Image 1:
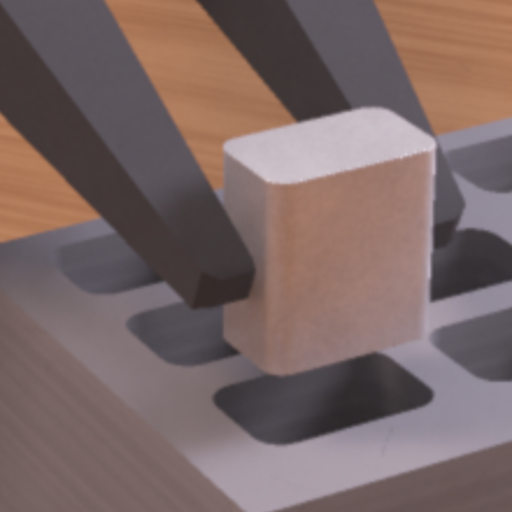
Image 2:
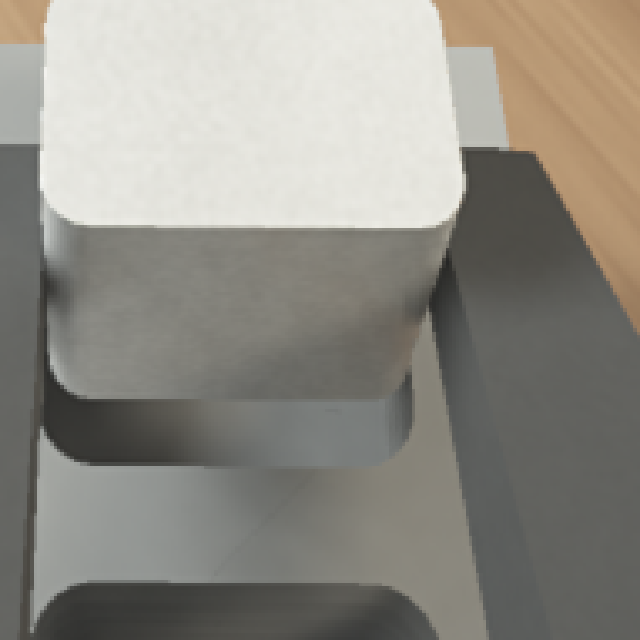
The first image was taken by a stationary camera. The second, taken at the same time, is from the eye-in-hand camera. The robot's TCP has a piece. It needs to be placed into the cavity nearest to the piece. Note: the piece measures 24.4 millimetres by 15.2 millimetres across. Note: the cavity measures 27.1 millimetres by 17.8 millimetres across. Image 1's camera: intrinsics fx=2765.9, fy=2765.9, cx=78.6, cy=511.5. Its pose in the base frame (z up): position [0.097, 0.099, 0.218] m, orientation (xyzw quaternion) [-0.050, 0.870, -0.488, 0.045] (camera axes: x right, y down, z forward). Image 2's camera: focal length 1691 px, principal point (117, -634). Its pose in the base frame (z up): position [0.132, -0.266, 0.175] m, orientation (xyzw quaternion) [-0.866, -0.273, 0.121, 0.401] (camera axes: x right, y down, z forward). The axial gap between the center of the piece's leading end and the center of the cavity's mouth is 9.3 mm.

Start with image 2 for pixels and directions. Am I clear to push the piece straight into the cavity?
Yes. It's lined up and straight, so guide it straight in.
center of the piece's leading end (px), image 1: (325, 333)
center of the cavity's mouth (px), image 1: (323, 396)
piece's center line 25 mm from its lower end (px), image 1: (329, 156)
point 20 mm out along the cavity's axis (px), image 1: (325, 259)
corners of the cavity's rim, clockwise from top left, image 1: (200, 392), (374, 345), (446, 400), (268, 451)
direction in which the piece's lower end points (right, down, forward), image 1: [0.03, 0.85, 0.52]
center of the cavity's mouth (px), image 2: (222, 328)
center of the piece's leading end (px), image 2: (226, 279)
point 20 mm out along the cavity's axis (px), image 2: (237, 209)
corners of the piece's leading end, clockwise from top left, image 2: (55, 168), (388, 171), (414, 401), (47, 398)
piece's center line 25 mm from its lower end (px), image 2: (246, 108)
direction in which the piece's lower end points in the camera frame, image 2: [-0.01, 0.76, 0.65]
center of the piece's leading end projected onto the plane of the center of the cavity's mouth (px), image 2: (219, 330)
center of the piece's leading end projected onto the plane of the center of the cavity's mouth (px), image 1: (323, 395)
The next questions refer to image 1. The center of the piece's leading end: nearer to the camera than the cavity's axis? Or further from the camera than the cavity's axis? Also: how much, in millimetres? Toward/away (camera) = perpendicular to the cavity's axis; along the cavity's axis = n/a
further, 0.3 mm
